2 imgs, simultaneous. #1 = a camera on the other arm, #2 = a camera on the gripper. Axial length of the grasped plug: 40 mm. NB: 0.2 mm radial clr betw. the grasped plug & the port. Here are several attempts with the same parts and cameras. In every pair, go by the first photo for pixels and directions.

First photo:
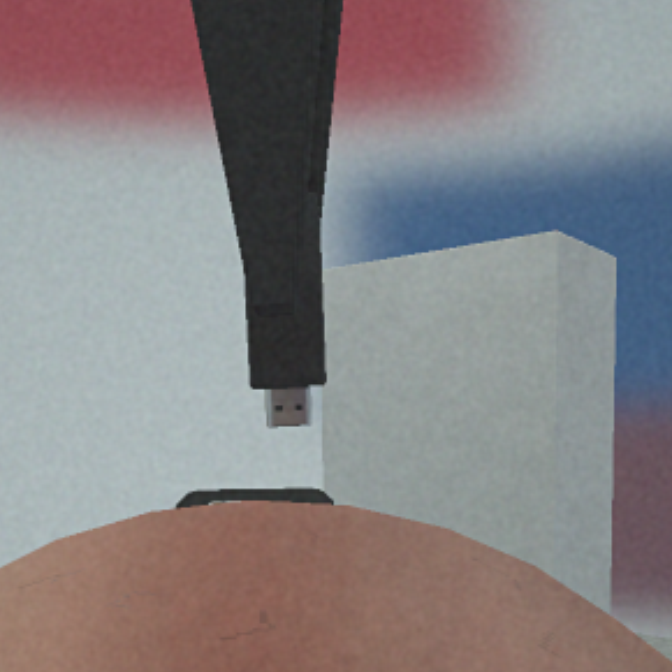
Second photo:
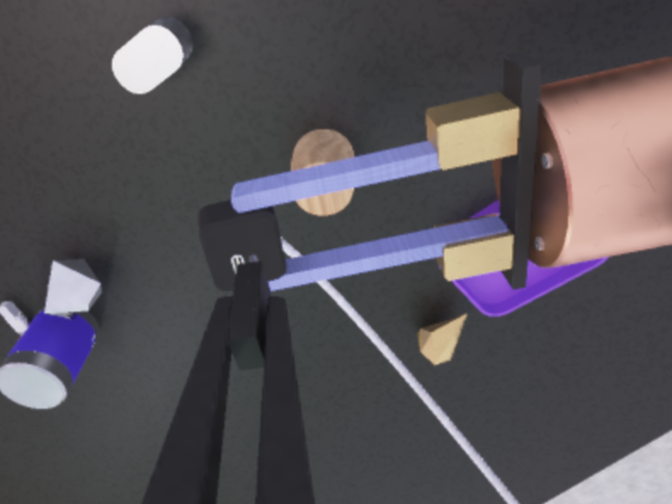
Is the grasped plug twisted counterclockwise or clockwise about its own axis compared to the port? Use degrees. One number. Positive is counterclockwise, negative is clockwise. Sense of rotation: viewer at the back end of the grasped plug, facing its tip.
2.7
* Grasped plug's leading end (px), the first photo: (289, 426)

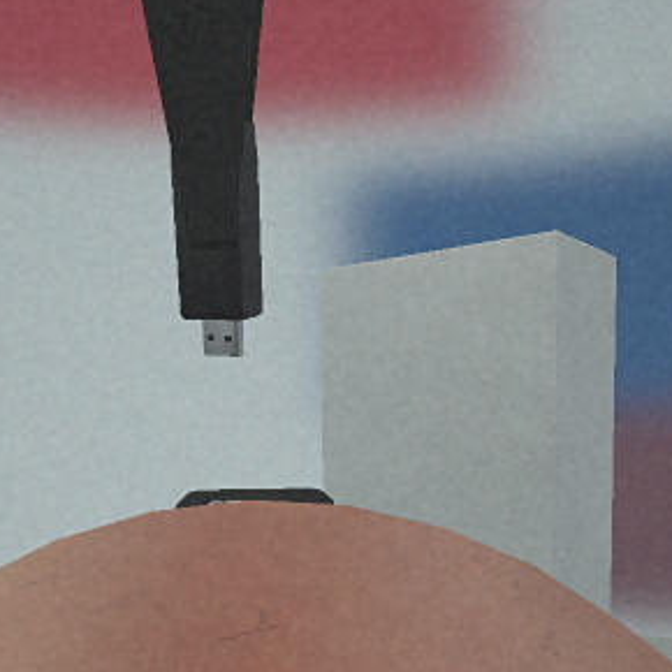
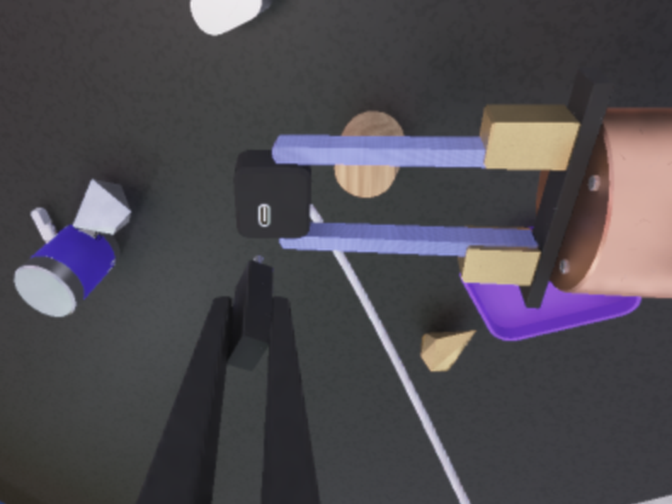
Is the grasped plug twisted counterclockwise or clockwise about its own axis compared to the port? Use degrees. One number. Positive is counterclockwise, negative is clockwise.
-24.2
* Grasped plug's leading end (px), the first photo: (223, 354)

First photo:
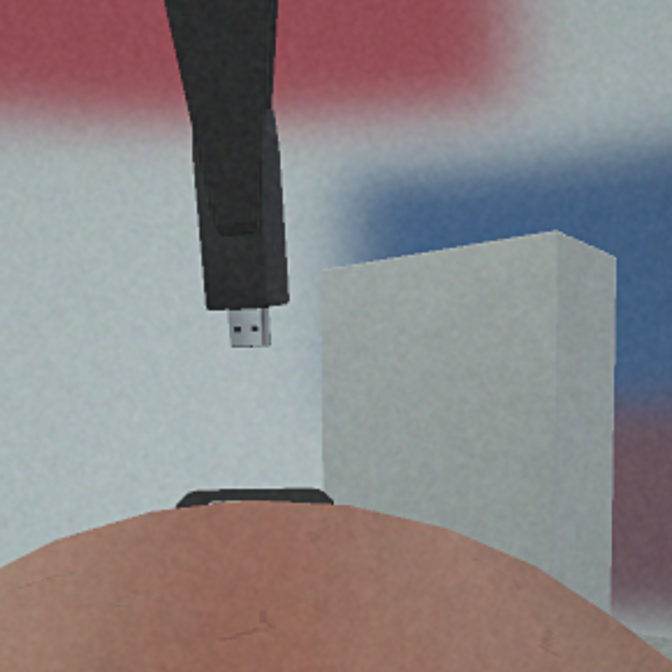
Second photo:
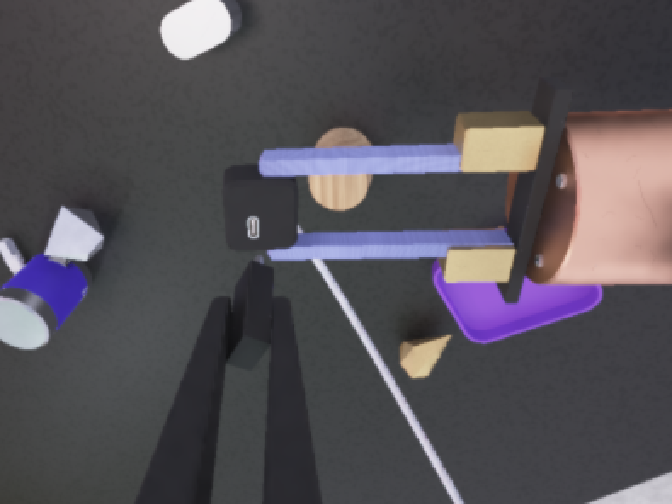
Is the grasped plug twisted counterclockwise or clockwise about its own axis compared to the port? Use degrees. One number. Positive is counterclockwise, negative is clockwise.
-26.9
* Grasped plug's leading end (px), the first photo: (250, 346)

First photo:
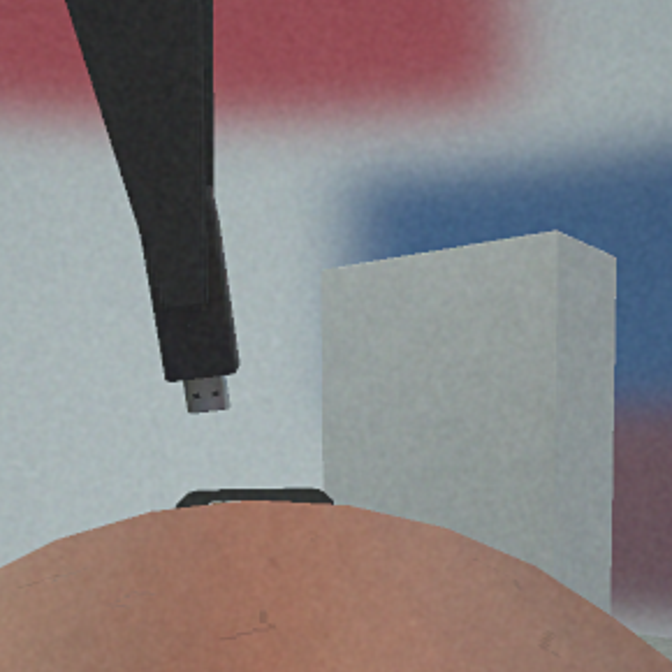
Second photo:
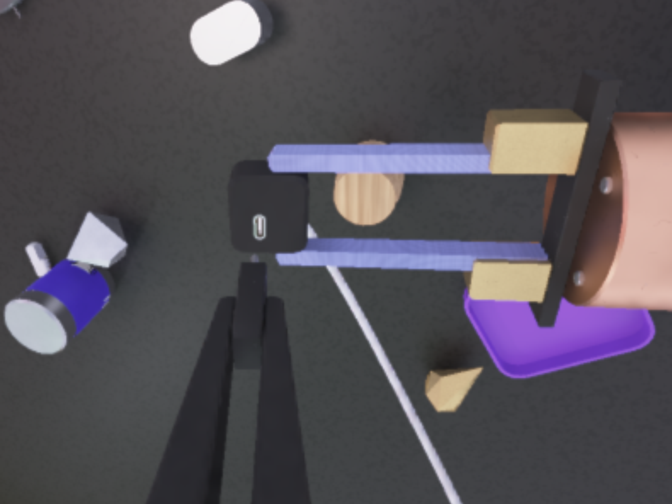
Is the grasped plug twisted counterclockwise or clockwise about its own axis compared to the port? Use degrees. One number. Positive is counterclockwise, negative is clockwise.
0.0
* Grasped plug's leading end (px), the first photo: (209, 410)

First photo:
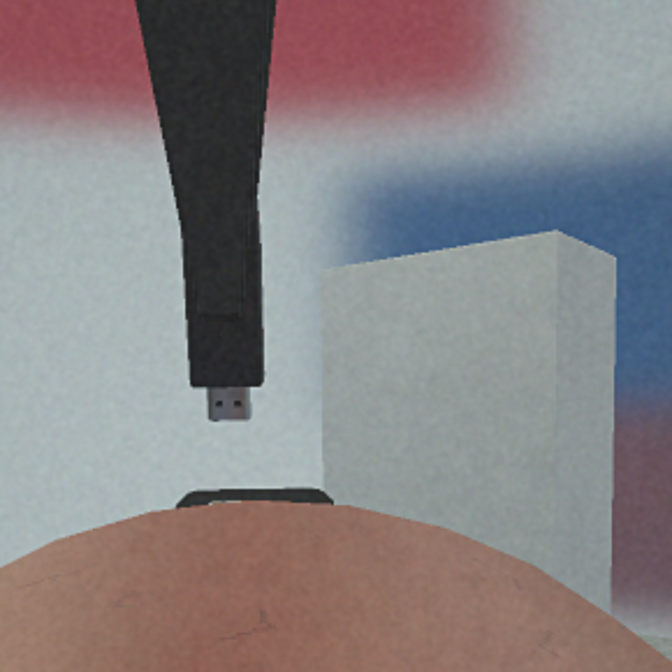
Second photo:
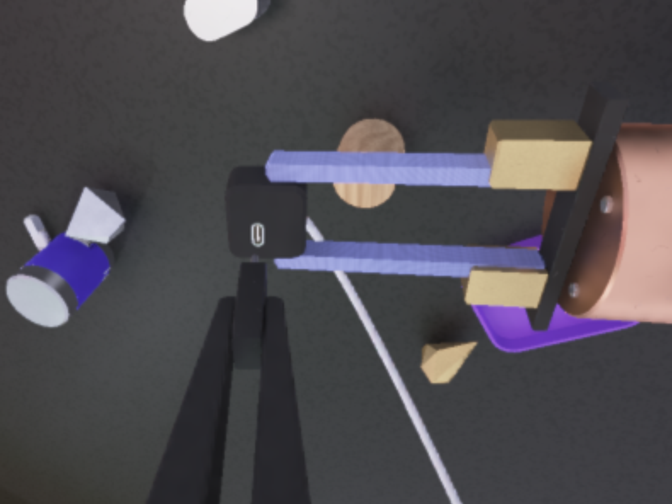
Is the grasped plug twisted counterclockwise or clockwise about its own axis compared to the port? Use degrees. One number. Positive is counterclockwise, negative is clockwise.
0.0
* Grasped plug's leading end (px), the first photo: (229, 419)

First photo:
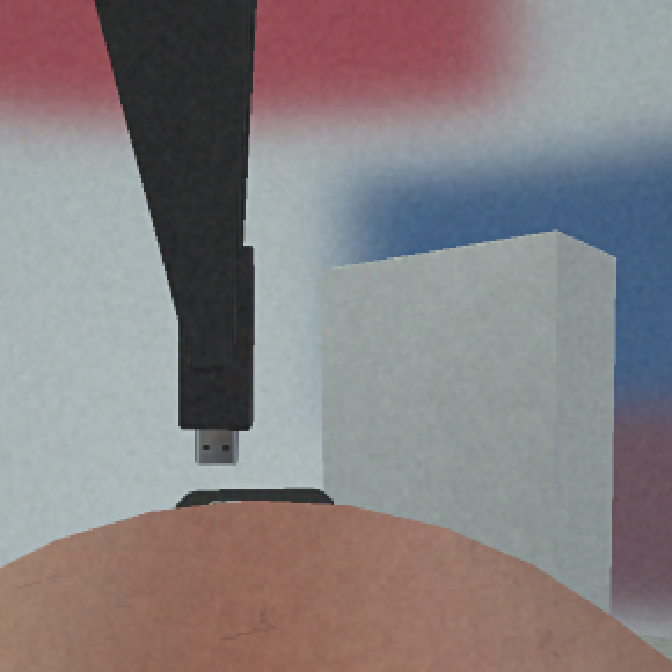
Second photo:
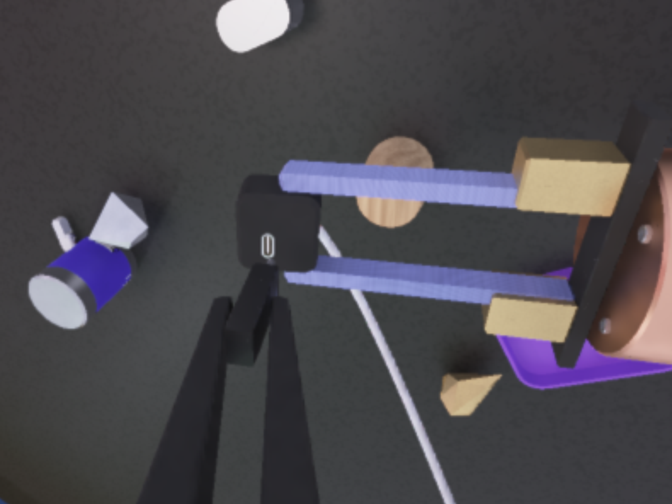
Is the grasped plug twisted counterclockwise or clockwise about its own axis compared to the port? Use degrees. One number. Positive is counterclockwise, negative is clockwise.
0.7
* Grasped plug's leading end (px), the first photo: (216, 463)
